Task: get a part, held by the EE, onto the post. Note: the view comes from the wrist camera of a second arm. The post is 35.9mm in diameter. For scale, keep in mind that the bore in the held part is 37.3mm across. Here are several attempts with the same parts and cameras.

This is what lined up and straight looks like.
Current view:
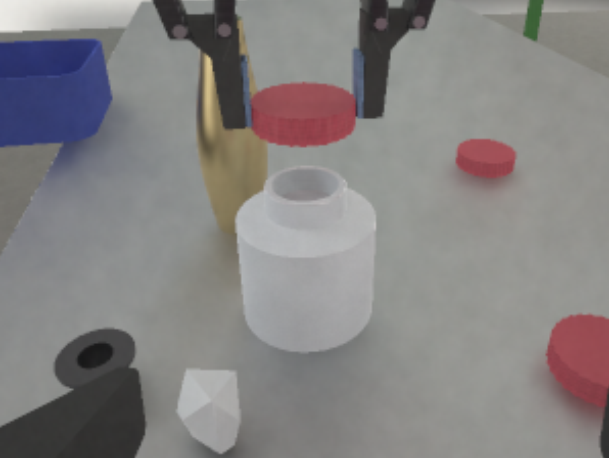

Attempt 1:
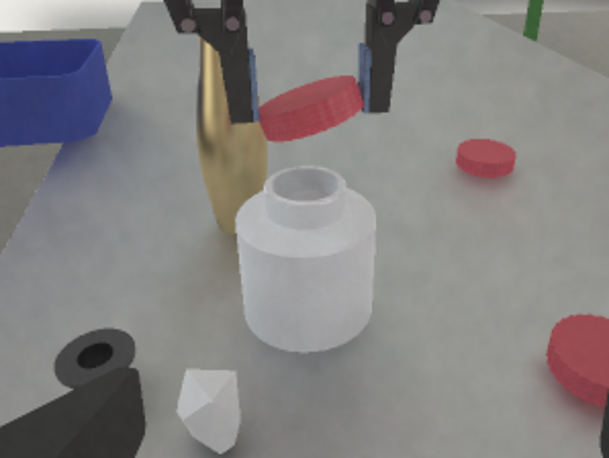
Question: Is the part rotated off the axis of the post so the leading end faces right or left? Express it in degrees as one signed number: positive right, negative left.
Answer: 18

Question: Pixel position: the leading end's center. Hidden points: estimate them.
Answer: [314, 120]

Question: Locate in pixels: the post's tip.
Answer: [305, 183]

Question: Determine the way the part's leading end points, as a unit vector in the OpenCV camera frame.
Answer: [0.31, 0.88, 0.35]

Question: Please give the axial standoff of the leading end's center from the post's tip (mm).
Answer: 29.5 mm

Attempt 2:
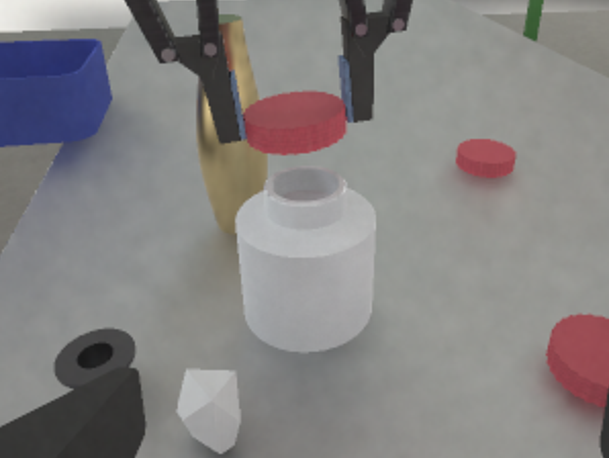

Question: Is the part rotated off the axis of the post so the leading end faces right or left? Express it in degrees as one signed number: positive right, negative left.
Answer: 5

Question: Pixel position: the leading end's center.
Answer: [297, 133]

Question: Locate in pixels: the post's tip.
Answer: [305, 183]

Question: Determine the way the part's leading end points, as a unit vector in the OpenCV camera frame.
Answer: [0.07, 0.88, 0.47]

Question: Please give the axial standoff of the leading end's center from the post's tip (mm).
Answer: 21.6 mm

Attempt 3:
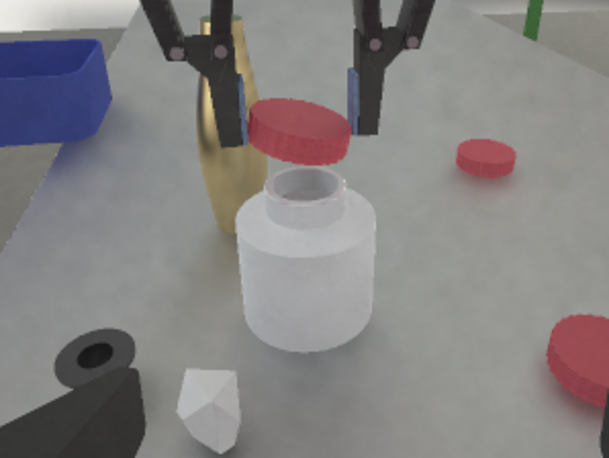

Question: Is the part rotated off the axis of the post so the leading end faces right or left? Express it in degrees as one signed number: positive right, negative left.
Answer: -13

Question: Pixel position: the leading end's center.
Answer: [296, 142]

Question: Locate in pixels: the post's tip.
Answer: [305, 183]

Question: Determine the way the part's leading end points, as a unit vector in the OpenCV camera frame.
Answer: [-0.23, 0.88, 0.42]

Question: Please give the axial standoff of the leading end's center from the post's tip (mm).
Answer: 20.0 mm
